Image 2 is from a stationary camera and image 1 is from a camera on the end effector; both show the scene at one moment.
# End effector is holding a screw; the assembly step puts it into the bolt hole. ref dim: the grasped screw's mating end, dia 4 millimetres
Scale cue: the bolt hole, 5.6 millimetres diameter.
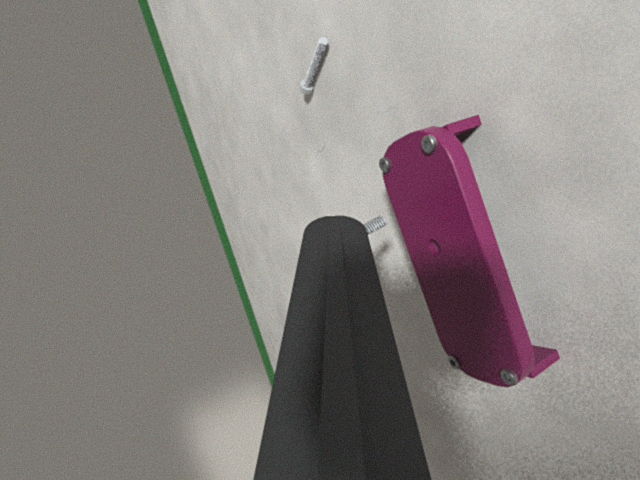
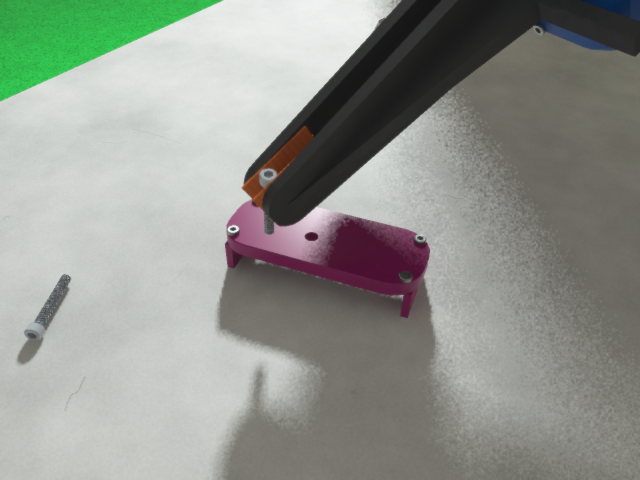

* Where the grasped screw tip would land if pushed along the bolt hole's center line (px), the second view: (270, 245)
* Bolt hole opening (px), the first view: (434, 247)
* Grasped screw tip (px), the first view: (383, 220)

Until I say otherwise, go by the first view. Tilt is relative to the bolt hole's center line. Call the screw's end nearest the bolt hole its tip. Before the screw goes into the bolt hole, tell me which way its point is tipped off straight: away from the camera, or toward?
Toward
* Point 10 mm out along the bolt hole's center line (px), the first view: (409, 259)
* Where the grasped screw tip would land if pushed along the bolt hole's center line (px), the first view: (400, 213)
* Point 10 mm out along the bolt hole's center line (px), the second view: (311, 216)

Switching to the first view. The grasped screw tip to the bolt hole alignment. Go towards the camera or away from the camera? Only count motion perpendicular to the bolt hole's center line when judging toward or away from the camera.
Towards
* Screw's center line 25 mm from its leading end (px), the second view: (268, 184)
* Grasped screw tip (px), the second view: (269, 231)
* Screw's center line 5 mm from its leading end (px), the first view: (370, 227)
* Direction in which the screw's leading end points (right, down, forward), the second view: [-0.06, 0.63, 0.78]

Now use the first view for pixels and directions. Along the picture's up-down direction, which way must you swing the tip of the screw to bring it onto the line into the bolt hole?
Downward

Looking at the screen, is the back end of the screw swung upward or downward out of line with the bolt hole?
downward
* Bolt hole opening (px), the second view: (311, 236)

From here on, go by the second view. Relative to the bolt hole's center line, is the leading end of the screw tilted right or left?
Left

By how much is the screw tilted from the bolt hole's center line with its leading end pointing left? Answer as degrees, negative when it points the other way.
2

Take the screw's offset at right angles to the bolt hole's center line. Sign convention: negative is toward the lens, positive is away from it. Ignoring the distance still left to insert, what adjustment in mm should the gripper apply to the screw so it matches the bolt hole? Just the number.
4.7

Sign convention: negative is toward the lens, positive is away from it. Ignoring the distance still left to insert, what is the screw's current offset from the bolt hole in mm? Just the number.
-4.7
